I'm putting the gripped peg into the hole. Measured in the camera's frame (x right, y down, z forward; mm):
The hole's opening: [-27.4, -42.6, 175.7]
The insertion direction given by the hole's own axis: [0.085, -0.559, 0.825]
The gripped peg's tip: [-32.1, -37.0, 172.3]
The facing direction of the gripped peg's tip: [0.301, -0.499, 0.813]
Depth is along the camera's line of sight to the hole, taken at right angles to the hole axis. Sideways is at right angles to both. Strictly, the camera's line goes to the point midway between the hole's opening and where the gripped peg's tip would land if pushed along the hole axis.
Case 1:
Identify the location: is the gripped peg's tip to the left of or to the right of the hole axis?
Left
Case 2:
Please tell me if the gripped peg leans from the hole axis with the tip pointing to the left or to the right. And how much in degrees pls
Right, 11.8 deg
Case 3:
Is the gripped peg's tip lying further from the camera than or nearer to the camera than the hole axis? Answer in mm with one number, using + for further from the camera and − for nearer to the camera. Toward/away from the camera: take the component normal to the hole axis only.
4.6
